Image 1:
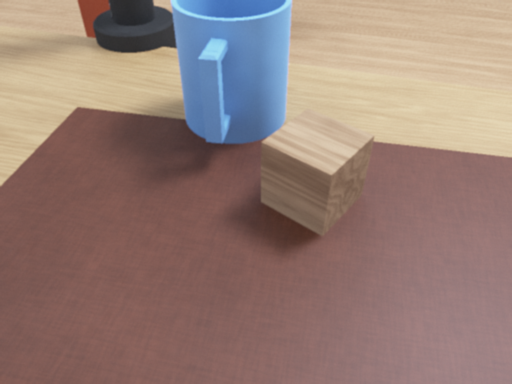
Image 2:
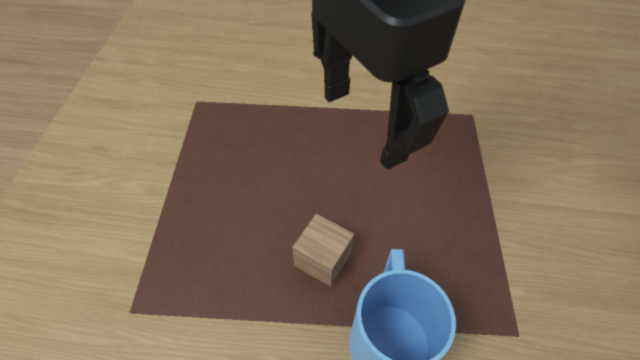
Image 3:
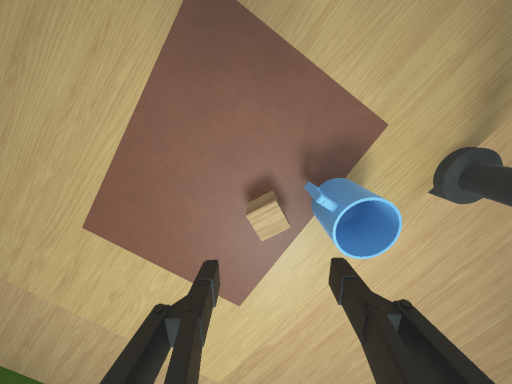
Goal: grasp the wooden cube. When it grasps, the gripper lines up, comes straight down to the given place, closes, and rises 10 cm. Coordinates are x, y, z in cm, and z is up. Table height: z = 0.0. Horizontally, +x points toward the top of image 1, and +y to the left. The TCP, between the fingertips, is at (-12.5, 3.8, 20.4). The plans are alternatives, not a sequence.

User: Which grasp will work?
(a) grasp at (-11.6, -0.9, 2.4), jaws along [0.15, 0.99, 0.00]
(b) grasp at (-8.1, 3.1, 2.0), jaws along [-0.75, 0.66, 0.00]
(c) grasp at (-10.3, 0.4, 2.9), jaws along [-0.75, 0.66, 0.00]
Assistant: (c)

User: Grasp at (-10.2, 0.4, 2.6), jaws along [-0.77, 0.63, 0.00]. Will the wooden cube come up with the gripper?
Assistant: Yes

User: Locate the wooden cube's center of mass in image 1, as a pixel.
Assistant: (314, 170)

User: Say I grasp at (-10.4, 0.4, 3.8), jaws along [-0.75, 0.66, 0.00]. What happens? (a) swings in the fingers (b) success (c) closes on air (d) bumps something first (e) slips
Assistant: b

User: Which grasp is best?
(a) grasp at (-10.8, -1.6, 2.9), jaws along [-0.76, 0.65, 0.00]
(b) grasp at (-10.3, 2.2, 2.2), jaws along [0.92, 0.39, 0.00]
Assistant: (a)

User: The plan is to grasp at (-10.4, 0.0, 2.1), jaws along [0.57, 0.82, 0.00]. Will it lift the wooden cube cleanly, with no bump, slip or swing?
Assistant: Yes.

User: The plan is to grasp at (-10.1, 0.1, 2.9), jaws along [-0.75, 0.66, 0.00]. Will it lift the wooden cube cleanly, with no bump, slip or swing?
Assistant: Yes
